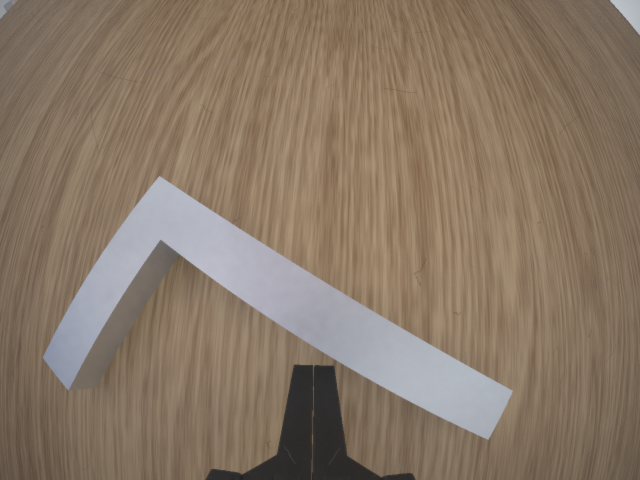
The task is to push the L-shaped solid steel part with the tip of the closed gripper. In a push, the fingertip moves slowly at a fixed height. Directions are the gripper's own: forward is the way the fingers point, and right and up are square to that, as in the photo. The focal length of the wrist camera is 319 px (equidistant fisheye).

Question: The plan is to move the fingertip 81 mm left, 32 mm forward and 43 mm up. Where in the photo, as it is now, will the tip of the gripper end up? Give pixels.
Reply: (128, 227)

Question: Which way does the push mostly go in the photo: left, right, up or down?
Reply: left

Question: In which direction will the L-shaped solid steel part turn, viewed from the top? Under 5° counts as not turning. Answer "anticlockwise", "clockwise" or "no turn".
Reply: no turn

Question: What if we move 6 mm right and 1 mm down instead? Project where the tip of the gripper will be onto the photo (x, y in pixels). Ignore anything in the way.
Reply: (329, 378)

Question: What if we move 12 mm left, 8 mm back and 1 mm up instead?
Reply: (277, 389)

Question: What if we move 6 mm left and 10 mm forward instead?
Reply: (298, 357)

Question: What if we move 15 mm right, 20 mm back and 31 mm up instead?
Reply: (374, 338)
